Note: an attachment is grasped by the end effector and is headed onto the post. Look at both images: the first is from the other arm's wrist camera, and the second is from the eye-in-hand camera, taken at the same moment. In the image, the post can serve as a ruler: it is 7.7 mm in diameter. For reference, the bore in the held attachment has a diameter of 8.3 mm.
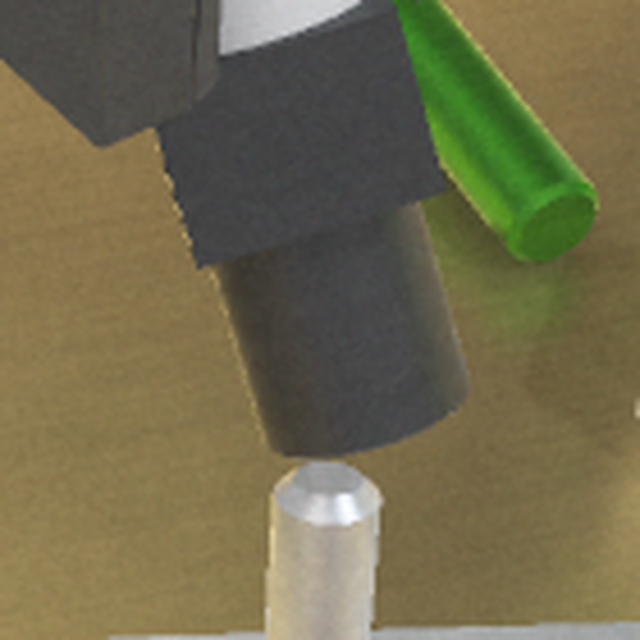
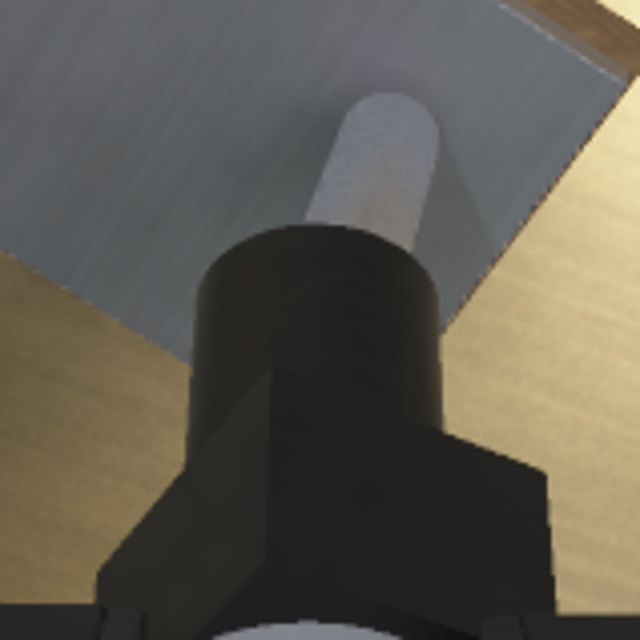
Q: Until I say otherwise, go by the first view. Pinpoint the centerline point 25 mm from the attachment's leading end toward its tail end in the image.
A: (268, 73)
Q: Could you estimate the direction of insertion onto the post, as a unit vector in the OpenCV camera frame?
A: [-0.01, 0.86, 0.51]
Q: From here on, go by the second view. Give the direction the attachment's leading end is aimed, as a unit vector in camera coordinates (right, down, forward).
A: [0.03, -0.74, 0.67]
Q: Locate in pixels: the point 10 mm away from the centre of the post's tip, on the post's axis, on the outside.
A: (307, 386)
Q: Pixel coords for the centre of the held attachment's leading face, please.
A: (317, 308)
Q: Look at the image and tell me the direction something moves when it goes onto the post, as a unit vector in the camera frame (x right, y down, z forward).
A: [0.17, -0.46, 0.87]
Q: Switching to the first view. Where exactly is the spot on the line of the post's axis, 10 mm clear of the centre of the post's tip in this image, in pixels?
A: (336, 354)
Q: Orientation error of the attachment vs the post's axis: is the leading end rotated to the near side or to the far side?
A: Near side
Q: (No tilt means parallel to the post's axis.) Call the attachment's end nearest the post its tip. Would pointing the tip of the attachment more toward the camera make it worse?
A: Yes
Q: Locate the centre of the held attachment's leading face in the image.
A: (367, 415)
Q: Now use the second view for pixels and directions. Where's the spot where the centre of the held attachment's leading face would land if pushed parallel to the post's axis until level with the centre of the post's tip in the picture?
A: (334, 259)
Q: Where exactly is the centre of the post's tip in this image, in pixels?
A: (331, 312)
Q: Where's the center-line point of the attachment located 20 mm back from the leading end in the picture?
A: (312, 577)
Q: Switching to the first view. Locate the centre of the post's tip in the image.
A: (328, 478)
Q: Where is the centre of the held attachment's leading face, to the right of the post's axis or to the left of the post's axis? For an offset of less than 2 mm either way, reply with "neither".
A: Right
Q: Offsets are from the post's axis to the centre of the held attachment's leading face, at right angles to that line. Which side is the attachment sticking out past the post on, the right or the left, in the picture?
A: right
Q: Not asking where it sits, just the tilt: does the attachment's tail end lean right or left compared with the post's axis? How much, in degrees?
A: Left, 19°
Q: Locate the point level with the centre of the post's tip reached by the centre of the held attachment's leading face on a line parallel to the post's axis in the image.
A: (361, 502)
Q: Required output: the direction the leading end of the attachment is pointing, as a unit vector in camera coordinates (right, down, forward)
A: [0.30, 0.91, 0.30]
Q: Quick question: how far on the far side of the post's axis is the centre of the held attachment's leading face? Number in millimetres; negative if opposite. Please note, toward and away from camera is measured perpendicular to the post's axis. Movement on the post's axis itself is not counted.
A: -3
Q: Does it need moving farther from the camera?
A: Yes.
